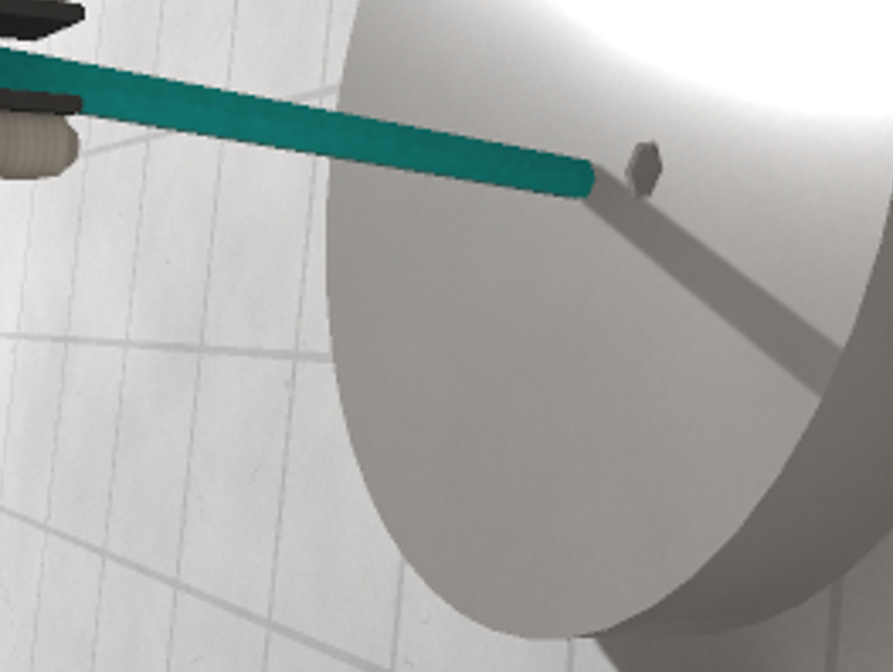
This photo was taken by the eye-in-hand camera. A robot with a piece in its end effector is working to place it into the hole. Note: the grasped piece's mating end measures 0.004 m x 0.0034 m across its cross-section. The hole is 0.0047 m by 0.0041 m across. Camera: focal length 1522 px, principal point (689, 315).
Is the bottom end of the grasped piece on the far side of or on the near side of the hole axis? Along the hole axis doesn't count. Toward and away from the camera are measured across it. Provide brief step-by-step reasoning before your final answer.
Leading end at (584, 180), hole at (643, 170)
Gap along the axis ≈ 0.2 mm
Pushed straight in, it lands at (586, 180)
Its miss has a component of 53.9 px to the far side
Scale that way ≈ 6.39 px/mm
Offset = 53.9 / 6.39 = 8.4 mm
Answer: Far side

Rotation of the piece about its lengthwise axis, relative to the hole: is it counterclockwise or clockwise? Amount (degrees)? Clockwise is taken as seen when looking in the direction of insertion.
Can't tell exactly from this view: probably between 26° clockwise and 4° counterclockwise. I'd look again from closer, or from another side.

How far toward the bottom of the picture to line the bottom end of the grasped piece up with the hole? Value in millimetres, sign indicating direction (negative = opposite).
-1.8
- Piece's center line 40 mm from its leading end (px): (141, 99)
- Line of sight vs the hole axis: 55°
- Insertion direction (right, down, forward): [0.79, 0.10, 0.61]
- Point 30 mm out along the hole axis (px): (312, 104)
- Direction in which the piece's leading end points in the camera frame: [0.76, 0.09, 0.65]
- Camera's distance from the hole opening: 13.0 cm
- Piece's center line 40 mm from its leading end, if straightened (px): (132, 96)
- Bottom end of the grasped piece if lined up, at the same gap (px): (641, 169)
